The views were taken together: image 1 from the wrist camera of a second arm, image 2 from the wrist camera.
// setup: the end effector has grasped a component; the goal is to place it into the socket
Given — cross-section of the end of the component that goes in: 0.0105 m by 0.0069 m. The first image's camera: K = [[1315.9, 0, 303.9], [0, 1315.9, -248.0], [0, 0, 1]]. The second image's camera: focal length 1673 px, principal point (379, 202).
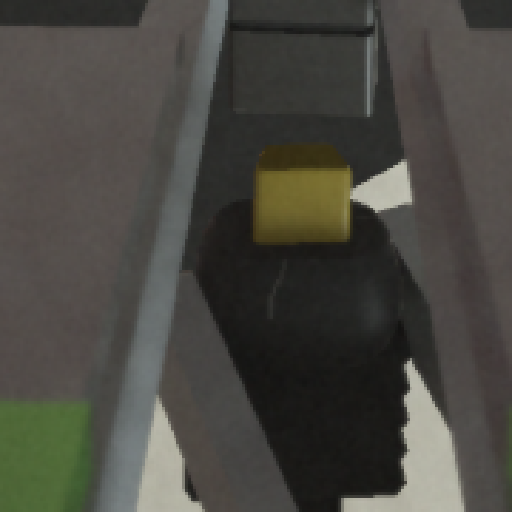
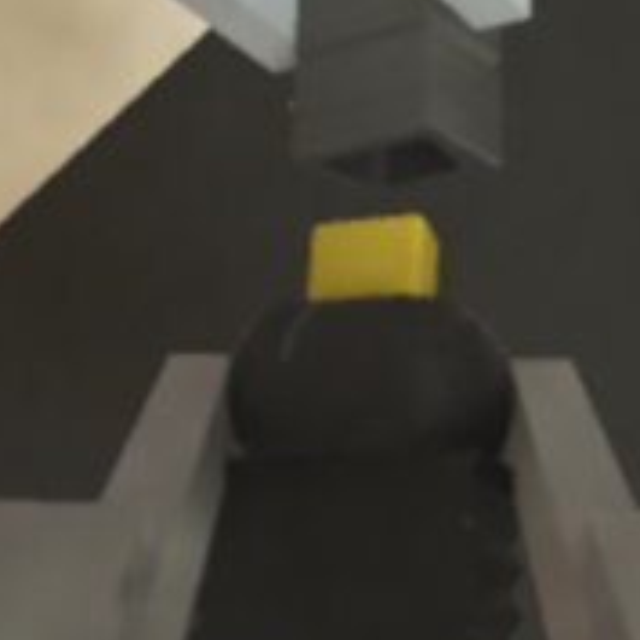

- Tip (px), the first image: (301, 156)
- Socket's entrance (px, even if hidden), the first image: (305, 92)
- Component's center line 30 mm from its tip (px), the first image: (293, 409)
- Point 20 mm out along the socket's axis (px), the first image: (304, 259)
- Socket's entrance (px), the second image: (395, 164)
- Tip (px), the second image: (381, 233)
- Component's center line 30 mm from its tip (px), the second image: (357, 583)
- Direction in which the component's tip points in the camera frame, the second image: [0.07, -0.93, 0.36]
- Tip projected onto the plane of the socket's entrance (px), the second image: (383, 159)
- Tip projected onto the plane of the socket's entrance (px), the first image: (301, 98)

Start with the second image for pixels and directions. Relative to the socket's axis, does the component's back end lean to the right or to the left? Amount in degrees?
Left, 2°

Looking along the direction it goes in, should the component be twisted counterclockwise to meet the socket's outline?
Yes.

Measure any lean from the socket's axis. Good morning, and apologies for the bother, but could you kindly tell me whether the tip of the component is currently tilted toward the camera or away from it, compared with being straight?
Away

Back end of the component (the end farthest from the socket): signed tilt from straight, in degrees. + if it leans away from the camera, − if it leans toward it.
-2°

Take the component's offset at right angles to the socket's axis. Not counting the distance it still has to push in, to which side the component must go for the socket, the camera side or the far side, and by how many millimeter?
To the far side, 1.1 mm.

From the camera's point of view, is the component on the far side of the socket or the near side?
The near side

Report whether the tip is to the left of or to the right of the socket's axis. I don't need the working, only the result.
Left

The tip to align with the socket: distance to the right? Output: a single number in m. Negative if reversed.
0.0011
